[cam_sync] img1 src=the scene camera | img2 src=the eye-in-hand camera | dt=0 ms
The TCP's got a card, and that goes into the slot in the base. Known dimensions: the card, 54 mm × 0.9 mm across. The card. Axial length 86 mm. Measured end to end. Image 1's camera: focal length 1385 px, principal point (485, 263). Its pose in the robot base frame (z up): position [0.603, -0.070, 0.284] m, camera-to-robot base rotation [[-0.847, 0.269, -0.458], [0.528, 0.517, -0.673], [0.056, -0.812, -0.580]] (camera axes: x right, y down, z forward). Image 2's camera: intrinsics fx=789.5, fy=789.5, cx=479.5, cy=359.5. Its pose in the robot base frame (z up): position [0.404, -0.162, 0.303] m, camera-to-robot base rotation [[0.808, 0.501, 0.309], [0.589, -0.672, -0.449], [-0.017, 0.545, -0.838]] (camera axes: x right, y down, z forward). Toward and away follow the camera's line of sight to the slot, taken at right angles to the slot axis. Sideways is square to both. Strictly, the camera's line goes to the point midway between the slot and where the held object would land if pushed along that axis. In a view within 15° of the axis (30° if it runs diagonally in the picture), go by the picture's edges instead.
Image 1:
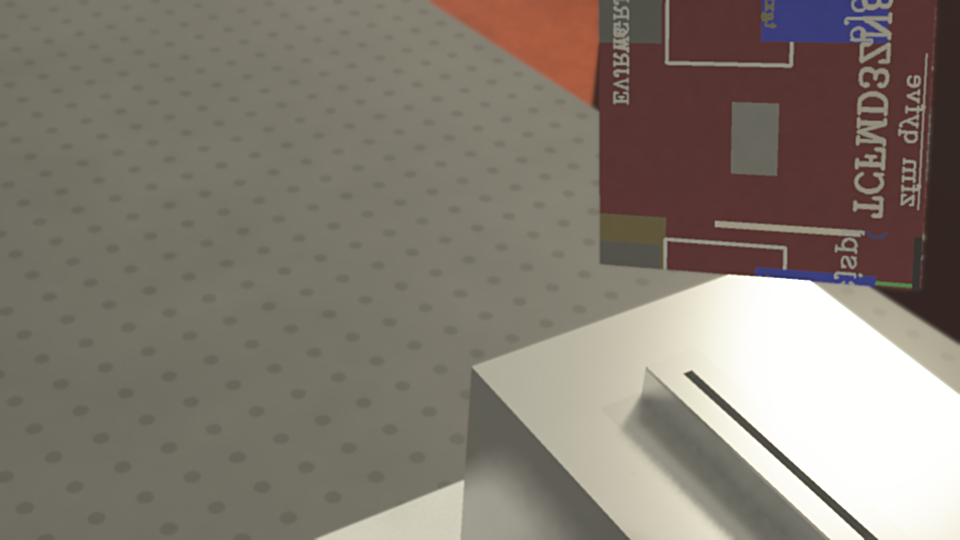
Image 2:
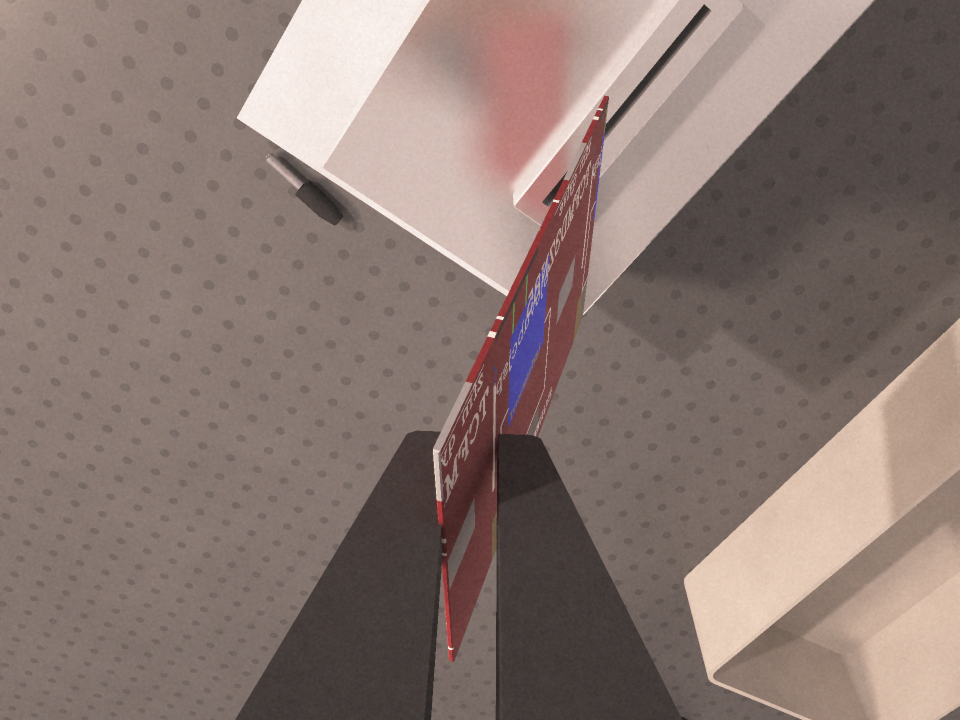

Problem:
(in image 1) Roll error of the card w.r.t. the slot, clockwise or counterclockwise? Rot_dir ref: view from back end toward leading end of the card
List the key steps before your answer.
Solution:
Across its leading end, its midline runs from (607, 264) to (911, 289)
Matched to the slot, that would run from (656, 248) to (869, 310)
So it's rolled about 34° counterclockwise
Final answer: Counterclockwise

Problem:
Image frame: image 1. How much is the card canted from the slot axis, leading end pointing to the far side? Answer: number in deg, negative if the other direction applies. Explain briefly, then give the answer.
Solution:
If it were straight, the card would be seen about 55° from end-on
It's seen about 75° from end-on
Its back end leans 75 - 55 = 20° to the far side, so its leading end points to the near side
Final answer: -20

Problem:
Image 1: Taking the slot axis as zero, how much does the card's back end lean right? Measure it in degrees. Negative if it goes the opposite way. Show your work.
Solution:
Leading end at (752, 276)
30 mm back along its center line: (757, 98)
If it were straight, that would be at (785, 120)
The difference has a component of 34.7 px left
At about 6.39 px/mm, that's 34.7 / 6.39 = 5.4 mm
Its back end leans asin(5.4 / 30) = 10° that way, so its leading end points right
Final answer: -10

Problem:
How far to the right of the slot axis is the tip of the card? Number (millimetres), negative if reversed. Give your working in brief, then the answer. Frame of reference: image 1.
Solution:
Leading end at (752, 276), slot at (787, 462)
Gap along the axis ≈ 30.0 mm
Pushed straight in, it lands at (725, 410)
Its miss has a component of 72.3 px left
Scale that way ≈ 5.79 px/mm
Offset = 72.3 / 5.79 = 12.5 mm
Final answer: -12.5

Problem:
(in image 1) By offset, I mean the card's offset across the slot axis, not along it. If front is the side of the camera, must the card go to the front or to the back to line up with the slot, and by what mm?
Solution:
To the front, 9.6 mm.

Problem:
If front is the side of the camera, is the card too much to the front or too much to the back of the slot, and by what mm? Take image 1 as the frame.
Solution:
Too much to the back, 9.6 mm.

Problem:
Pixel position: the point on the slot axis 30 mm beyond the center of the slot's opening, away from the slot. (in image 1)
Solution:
(821, 326)

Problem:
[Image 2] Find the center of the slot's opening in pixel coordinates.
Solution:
(621, 112)

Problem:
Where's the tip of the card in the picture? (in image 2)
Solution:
(592, 218)

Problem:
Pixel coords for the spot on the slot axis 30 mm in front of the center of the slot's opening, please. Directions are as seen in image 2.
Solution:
(641, 156)

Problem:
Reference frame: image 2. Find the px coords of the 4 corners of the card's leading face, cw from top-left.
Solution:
(603, 102), (608, 102), (583, 311), (579, 310)

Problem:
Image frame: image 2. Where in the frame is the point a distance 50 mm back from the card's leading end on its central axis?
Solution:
(522, 388)

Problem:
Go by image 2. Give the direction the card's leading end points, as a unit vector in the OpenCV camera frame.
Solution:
[0.32, -0.68, 0.66]

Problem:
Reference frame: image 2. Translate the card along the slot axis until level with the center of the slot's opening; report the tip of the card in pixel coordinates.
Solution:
(579, 168)
